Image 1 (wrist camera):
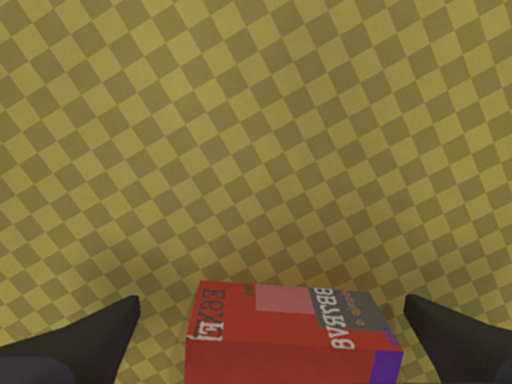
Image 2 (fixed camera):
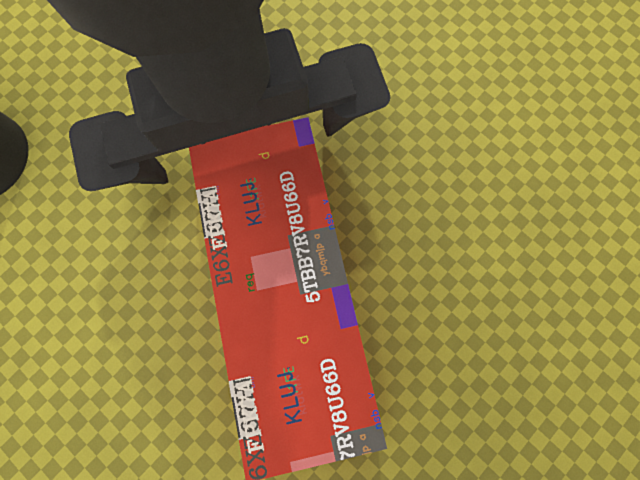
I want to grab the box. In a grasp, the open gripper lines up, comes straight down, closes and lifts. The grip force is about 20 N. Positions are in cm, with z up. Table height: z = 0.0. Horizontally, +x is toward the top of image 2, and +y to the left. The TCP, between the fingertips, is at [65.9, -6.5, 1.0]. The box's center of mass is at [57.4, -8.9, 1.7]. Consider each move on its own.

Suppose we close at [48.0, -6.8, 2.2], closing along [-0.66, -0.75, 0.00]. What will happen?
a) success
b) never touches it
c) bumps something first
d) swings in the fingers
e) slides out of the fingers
e

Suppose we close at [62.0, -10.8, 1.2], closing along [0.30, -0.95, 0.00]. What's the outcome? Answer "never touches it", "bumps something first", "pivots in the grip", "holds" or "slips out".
bumps something first

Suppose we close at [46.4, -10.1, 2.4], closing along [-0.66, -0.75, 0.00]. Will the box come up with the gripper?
No

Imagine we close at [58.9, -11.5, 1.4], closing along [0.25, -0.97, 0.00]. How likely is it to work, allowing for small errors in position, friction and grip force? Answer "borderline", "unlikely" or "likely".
unlikely

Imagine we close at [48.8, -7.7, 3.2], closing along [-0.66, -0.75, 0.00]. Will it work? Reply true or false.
false

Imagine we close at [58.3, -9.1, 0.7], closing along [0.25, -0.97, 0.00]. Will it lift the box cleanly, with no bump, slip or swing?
Yes.

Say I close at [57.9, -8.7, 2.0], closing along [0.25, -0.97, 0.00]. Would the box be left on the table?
No
